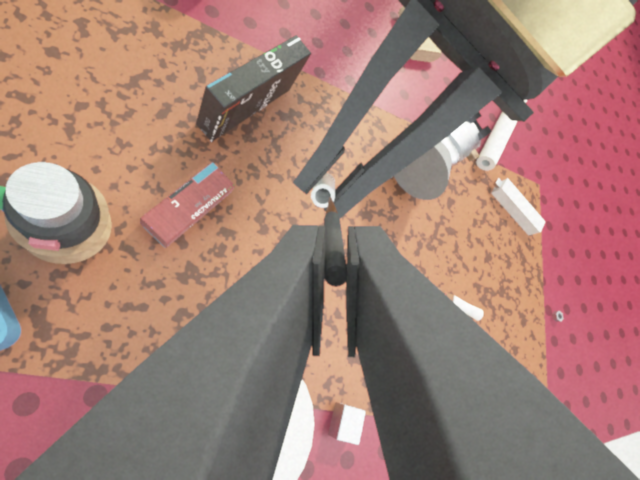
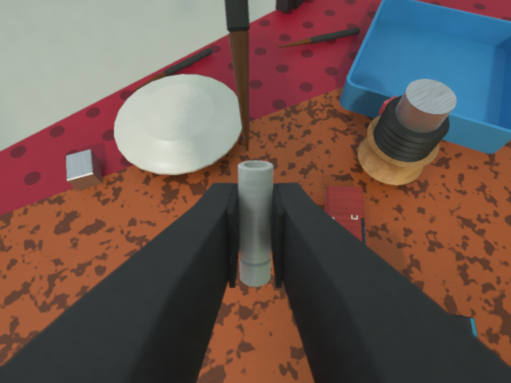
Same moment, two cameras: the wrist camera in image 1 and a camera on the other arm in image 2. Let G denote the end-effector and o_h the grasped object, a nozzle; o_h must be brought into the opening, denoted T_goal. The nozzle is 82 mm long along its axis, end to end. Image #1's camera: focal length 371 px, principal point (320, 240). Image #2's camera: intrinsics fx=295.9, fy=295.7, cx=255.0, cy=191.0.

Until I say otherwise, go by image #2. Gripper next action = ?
Tilt the nozzle's back end 4° right, pivoting on its tip. Shift the nozzle 3 mm right and 3 mm away from the camera. Then slide it straight in.
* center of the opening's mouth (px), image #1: (322, 196)
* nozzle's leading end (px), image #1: (330, 197)
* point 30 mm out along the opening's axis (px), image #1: (319, 210)
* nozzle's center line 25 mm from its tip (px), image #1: (331, 213)
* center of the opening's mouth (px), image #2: (255, 164)
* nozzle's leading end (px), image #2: (247, 150)
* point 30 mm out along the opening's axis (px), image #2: (256, 59)
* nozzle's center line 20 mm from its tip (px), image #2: (241, 79)
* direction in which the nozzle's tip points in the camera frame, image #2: [0.06, 0.94, 0.32]
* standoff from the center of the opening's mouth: 5 mm
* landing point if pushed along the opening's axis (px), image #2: (247, 166)
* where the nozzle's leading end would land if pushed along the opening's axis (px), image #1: (330, 195)
